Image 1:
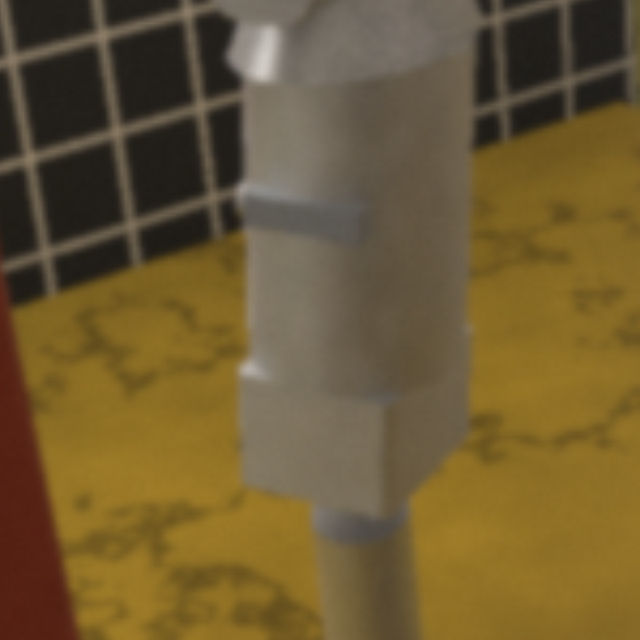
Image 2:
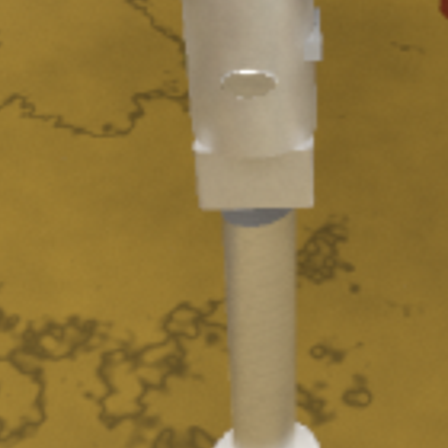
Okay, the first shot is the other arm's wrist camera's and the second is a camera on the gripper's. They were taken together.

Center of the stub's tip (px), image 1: (360, 510)
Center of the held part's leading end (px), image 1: (357, 460)
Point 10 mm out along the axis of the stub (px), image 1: (347, 392)
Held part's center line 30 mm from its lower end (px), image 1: (358, 78)
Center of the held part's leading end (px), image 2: (257, 181)
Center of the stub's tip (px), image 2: (258, 205)
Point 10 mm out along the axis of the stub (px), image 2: (257, 149)
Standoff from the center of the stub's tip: 4 mm
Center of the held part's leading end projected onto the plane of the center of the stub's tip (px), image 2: (258, 204)
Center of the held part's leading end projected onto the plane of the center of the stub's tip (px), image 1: (362, 510)
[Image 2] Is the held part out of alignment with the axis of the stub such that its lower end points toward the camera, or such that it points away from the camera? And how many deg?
Toward, 6°
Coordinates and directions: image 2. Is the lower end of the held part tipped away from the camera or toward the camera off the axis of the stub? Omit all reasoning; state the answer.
Toward
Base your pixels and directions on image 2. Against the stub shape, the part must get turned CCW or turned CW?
CCW
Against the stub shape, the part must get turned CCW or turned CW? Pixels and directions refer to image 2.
CCW
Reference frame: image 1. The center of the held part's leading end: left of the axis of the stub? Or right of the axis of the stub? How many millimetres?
0 mm
